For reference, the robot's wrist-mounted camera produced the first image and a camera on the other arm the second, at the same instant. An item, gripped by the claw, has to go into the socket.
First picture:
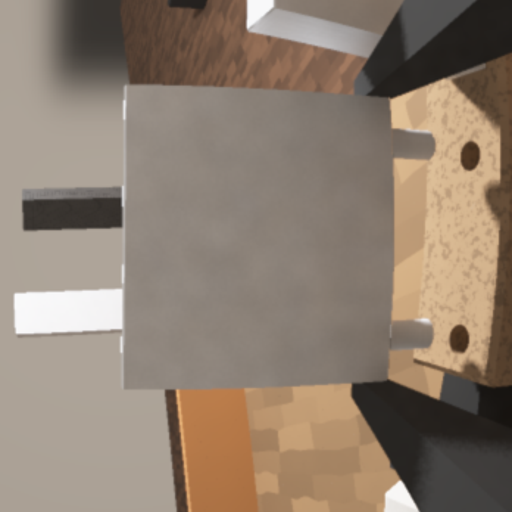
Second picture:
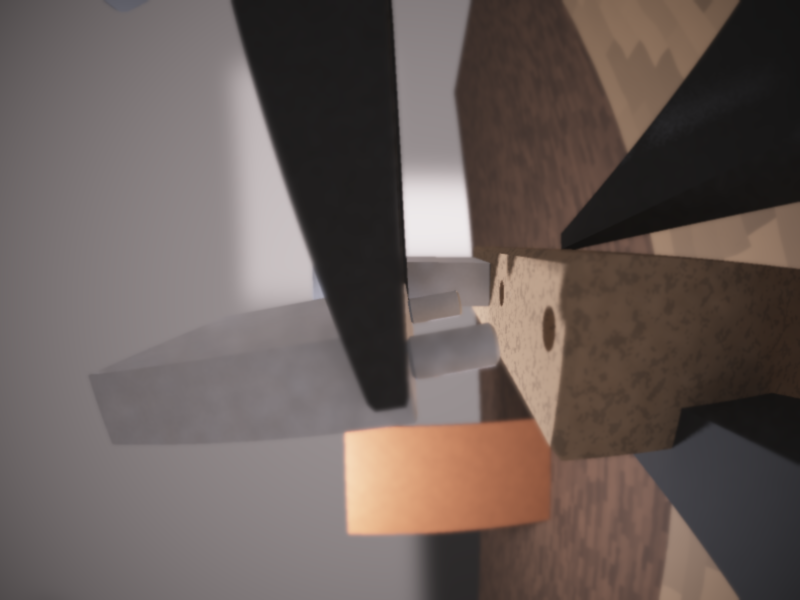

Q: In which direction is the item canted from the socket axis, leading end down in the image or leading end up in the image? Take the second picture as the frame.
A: Up

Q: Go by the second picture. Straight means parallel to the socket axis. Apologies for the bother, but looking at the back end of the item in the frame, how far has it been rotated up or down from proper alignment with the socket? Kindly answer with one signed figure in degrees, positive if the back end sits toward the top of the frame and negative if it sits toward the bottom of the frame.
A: -11°

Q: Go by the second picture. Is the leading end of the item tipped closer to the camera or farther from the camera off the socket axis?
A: Farther

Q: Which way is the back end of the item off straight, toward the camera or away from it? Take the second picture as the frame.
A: Toward the camera, by 2°.

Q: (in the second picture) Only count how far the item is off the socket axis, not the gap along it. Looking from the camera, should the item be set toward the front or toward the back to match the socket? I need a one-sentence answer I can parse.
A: It should be set toward the front.

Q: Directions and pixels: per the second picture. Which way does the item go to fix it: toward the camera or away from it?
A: Toward the camera, 2 mm.

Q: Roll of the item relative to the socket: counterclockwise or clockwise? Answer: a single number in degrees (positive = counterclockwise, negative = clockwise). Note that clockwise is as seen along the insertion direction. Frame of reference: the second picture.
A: 0

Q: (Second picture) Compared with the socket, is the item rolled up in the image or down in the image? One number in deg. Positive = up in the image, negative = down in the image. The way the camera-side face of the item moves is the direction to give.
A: 0

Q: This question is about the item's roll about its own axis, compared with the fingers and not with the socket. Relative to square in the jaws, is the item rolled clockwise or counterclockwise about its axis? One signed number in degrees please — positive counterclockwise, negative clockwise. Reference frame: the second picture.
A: 0
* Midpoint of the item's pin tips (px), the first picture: (431, 239)
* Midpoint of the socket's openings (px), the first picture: (467, 247)
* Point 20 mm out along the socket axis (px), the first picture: (402, 241)
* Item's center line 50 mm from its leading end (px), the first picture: (213, 237)
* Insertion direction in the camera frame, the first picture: [0.98, 0.08, 0.17]
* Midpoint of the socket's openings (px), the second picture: (519, 306)
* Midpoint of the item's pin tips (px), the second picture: (473, 317)
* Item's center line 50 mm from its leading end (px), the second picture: (242, 356)
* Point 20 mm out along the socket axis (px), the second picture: (419, 304)
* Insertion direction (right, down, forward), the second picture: [1.00, 0.01, -0.09]
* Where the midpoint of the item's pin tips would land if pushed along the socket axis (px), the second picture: (517, 318)
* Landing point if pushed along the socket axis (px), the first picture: (460, 242)
